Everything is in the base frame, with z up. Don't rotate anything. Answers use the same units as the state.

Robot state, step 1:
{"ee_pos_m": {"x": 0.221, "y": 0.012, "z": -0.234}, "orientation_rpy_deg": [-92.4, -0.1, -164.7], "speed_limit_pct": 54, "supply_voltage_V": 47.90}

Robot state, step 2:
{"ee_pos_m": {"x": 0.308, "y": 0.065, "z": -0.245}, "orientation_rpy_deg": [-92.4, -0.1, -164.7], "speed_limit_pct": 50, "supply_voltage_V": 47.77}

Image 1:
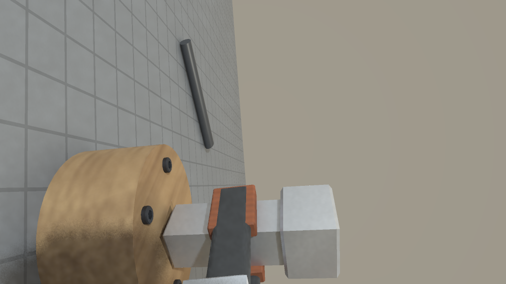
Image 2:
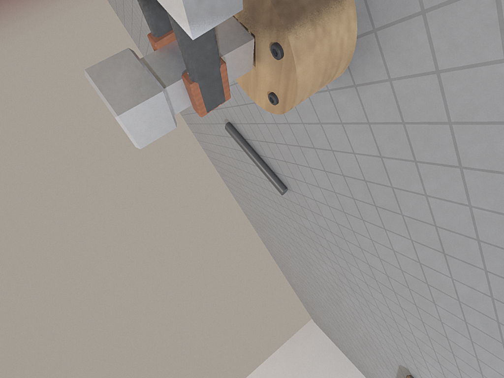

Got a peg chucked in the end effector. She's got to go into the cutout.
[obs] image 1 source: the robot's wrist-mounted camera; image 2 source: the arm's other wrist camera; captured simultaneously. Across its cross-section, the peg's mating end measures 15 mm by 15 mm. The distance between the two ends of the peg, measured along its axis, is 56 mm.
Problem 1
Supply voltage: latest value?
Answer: 47.77 V
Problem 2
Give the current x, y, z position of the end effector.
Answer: {"x": 0.308, "y": 0.065, "z": -0.245}
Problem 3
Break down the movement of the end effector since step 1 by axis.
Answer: {"x": 0.087, "y": 0.053, "z": -0.011}
